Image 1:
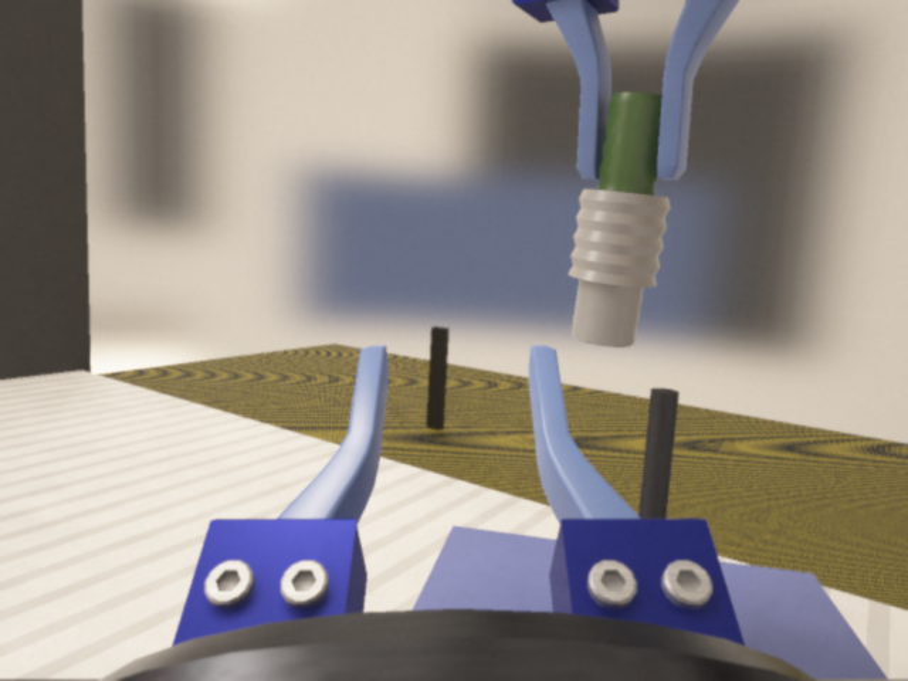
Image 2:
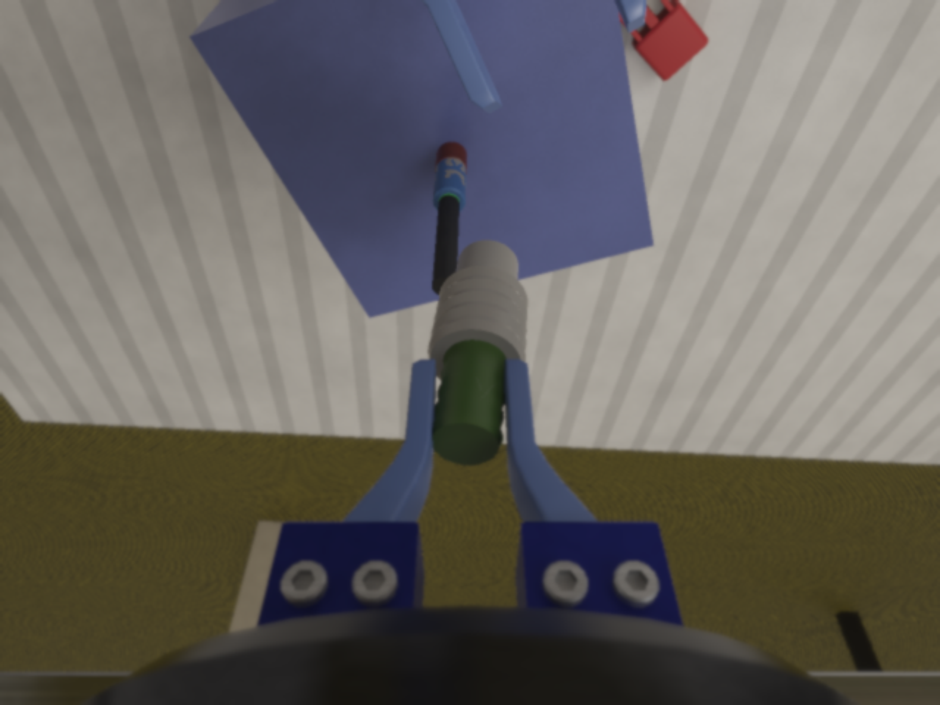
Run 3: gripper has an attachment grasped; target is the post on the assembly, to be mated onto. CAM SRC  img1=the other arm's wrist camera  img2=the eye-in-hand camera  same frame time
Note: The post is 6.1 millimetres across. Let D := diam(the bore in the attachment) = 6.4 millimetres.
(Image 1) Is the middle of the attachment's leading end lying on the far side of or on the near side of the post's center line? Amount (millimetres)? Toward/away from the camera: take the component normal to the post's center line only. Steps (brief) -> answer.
Image 1: leading end at [602, 339], post at [664, 390]
Image 2: leading end at [488, 265], post at [444, 287]
Let g be the gap along the axis, d the offset away from image 1's camera, and s the offset to the right in image 1
s ≈ -13.8 mm
In image 1 it looks 9.0 mm out along the axis: 0.98 g + 0.19 d + 0.01 s = 9.0
In image 2 it looks -5.2 mm out along the axis: 0.65 g + 0.72 d + 0.24 s = -5.2
Solving: g = 11.9 mm, d = -13.4 mm
So: near side, 13.4 mm
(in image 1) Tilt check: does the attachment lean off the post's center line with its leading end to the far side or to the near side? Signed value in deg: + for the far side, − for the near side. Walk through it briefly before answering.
If it were straight, the attachment would be seen about 83° from end-on
It's seen about 78° from end-on
Its back end leans 83 - 78 = 5° to the near side, so its leading end points to the far side
So: 5
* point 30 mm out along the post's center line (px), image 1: [678, 255]
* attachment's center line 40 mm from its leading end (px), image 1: [634, 138]
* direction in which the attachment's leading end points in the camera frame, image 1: [-0.10, 0.97, 0.23]
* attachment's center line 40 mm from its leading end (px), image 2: [469, 408]
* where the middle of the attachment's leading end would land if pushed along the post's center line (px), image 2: [487, 231]
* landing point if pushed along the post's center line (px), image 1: [597, 395]
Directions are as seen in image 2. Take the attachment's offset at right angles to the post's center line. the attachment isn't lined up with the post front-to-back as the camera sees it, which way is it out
forward, toward the camera
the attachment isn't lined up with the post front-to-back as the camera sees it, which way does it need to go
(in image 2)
back, away from the camera
